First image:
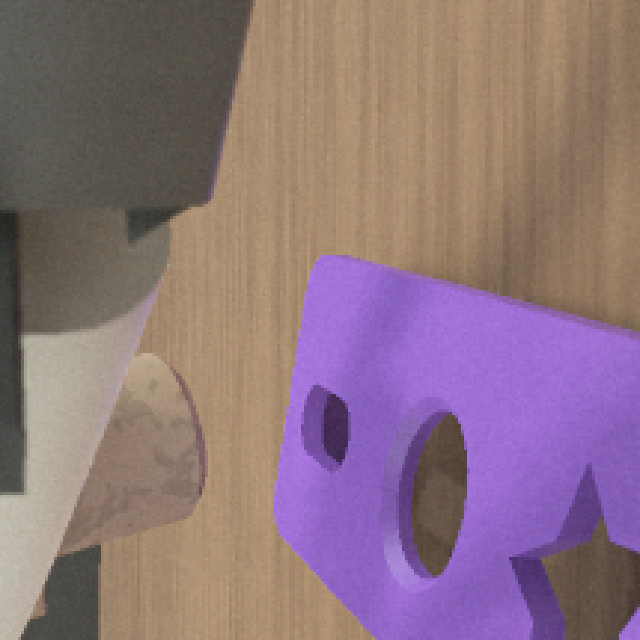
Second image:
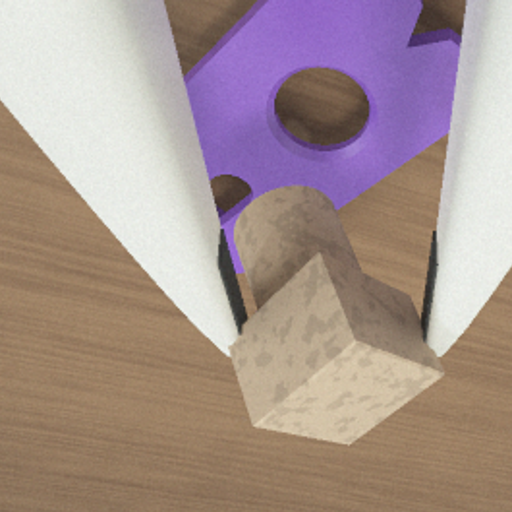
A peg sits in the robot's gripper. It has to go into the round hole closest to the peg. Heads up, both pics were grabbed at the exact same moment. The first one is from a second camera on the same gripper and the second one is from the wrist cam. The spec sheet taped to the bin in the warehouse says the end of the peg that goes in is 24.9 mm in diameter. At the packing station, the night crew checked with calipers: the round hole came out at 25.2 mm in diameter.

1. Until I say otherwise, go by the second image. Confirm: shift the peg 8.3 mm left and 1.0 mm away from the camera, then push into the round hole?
No. That move goes the wrong way. Swing the peg's back end 19.0 degrees left, pivoting on its tip. Shift the peg 8.3 mm right and 1.0 mm away from the camera. Then slide it straight in.
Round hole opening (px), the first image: (420, 495)
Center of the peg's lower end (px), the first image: (174, 434)
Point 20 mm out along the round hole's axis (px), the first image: (292, 491)
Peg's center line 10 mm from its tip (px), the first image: (112, 451)
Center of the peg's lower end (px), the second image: (283, 221)
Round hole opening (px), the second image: (322, 117)
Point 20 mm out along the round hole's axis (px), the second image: (320, 173)
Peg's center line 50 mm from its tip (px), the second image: (351, 397)
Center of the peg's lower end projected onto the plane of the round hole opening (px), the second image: (290, 110)
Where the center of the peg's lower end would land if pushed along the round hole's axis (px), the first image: (417, 442)
